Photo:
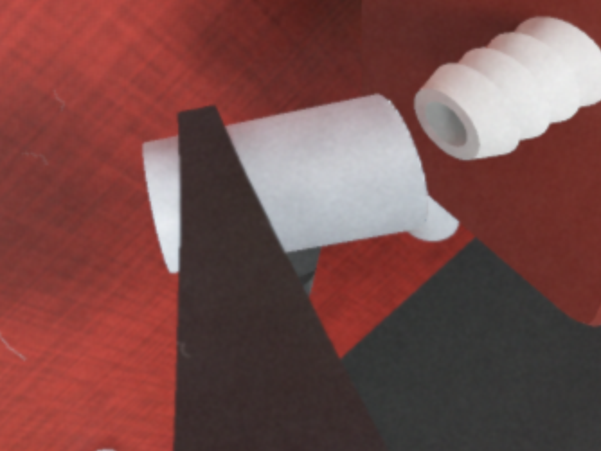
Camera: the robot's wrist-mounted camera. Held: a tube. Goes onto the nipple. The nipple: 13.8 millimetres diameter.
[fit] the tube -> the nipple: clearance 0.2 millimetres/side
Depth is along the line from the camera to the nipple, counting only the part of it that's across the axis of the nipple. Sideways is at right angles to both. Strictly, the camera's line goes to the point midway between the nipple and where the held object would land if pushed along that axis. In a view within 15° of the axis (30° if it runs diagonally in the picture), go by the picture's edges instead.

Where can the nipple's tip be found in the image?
[445, 124]
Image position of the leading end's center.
[397, 159]
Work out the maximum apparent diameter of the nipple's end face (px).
86
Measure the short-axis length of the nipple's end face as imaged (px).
44
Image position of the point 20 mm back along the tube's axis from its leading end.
[251, 187]
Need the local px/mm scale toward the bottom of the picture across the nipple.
8.0
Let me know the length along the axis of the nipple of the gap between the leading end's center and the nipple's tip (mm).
8
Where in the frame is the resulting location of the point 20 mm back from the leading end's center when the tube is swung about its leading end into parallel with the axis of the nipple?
[274, 228]
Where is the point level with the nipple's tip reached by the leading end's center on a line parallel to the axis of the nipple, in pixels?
[443, 133]
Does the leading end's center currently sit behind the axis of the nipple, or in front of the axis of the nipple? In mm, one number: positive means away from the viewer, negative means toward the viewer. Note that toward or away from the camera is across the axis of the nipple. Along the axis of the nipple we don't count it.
2
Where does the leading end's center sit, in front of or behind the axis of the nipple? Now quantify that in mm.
2 mm behind
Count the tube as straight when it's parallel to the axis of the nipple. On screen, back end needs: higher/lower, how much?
Lower, 18°
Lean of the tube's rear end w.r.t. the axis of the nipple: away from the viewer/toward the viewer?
Away
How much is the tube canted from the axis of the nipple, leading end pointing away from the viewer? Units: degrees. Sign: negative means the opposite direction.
-11
